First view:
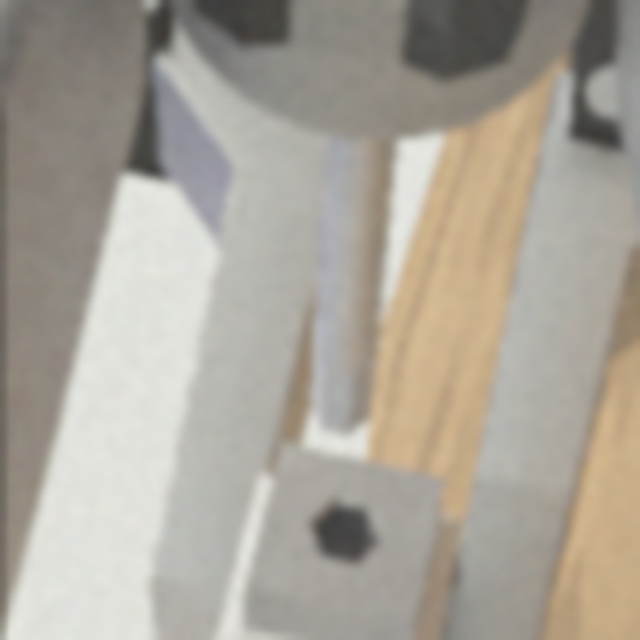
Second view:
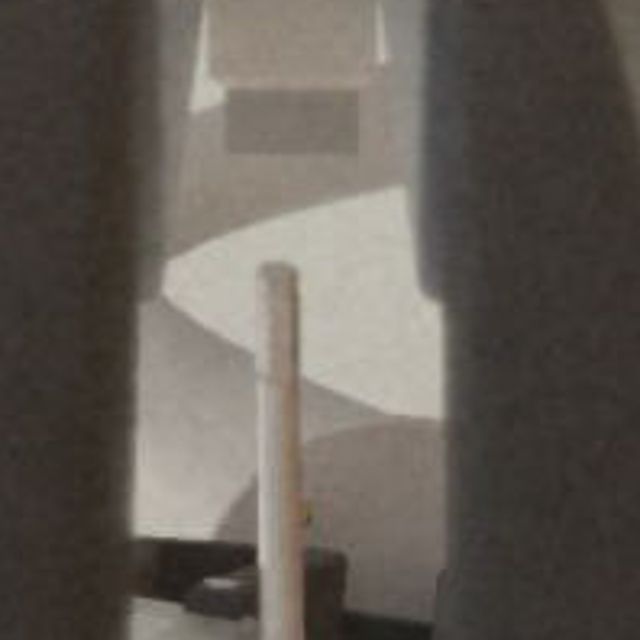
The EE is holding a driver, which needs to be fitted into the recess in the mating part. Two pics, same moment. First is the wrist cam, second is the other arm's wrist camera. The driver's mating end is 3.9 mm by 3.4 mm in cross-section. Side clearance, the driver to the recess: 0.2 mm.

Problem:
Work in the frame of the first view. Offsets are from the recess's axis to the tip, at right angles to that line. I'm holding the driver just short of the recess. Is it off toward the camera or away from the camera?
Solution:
It's off away from the camera.

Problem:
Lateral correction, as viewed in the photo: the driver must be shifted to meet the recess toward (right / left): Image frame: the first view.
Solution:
Right

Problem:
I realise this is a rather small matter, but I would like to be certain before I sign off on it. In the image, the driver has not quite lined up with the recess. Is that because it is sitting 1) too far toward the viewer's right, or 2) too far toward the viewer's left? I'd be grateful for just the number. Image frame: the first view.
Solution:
2

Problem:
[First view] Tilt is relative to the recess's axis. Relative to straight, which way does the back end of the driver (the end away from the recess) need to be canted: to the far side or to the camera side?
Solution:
Far side

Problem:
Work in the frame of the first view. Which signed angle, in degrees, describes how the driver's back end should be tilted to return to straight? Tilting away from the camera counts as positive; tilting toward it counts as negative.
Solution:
+8°

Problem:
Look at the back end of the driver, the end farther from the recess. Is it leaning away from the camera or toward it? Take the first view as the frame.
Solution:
Toward it
